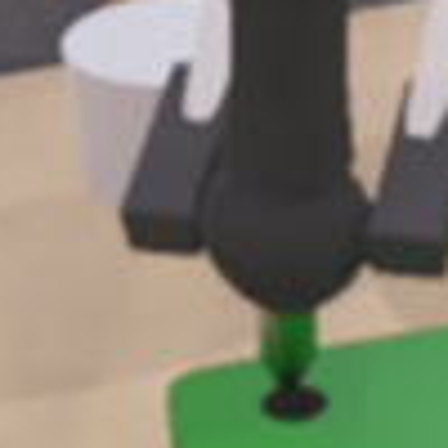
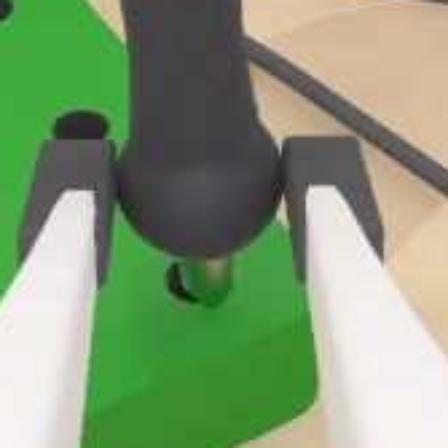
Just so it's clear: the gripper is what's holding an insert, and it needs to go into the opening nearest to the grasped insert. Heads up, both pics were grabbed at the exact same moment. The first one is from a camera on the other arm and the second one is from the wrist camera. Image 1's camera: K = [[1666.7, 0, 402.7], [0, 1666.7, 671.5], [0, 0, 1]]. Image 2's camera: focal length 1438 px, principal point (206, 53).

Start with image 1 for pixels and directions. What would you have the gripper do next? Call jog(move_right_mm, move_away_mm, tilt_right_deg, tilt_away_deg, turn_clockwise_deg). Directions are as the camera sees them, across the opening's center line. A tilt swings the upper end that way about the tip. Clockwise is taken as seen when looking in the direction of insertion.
jog(0.7, -4.6, -4, 1, 0)

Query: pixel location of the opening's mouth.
(294, 403)

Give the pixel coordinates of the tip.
(287, 383)

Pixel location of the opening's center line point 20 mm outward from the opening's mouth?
(285, 269)

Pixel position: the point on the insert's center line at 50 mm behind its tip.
(289, 17)

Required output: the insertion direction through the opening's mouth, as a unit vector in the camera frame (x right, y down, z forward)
[0.01, 0.75, 0.67]

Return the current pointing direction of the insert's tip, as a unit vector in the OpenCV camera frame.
[-0.05, 0.74, 0.67]

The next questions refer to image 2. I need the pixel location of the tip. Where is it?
(212, 299)

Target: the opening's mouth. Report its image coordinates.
(197, 278)

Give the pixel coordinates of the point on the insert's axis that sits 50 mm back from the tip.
(182, 16)

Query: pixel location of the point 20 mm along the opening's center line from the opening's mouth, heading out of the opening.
(195, 176)

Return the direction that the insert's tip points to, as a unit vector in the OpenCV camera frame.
[0.07, 0.78, 0.62]

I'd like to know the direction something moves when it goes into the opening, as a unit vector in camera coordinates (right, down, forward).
[0.01, 0.79, 0.62]

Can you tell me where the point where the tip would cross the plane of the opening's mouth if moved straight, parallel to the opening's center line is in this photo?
(212, 300)

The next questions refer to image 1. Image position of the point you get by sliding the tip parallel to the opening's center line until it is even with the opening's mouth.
(287, 385)
